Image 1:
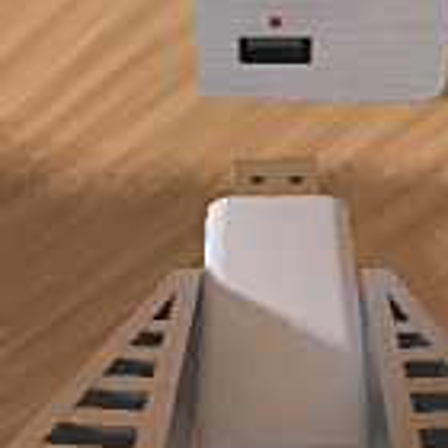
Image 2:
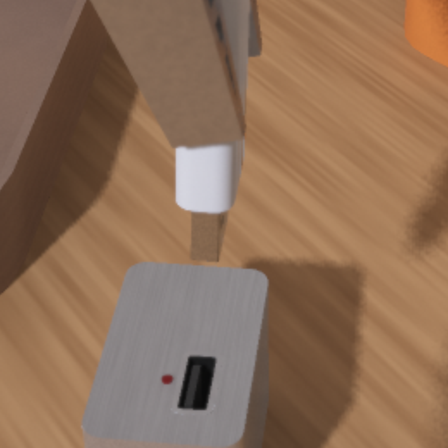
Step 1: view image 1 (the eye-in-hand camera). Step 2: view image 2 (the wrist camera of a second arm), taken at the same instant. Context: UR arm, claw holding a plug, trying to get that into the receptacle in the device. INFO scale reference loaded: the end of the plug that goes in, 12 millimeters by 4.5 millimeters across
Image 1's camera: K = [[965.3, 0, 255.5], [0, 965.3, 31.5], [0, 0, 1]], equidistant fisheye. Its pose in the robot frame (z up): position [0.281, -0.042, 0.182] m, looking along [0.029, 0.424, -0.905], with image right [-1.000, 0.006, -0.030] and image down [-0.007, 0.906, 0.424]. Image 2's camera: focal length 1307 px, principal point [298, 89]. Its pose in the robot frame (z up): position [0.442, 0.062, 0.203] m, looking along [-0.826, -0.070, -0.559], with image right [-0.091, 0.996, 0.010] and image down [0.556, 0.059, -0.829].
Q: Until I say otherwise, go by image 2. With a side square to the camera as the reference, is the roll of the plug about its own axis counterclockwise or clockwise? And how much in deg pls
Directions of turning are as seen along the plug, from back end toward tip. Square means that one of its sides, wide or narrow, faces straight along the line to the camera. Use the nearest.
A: Clockwise, 7 degrees
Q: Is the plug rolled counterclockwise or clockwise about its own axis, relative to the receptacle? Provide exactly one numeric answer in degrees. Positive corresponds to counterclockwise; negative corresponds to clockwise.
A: 1
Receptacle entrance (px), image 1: [275, 50]
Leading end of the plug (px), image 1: [276, 169]
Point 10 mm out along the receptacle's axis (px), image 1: [274, 77]
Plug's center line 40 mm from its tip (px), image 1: [282, 375]
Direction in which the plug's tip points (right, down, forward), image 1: [0.00, -0.46, 0.89]
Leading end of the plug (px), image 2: [209, 238]
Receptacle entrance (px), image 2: [197, 382]
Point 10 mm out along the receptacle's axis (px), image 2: [195, 341]
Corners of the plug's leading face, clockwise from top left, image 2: [201, 214], [228, 216], [218, 263], [190, 261]
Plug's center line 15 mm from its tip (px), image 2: [211, 163]
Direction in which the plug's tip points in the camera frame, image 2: [-0.05, 0.84, 0.54]
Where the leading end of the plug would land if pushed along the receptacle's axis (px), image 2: [215, 381]
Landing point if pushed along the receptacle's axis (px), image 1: [278, 65]
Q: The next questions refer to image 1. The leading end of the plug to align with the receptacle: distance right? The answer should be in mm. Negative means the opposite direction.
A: -1
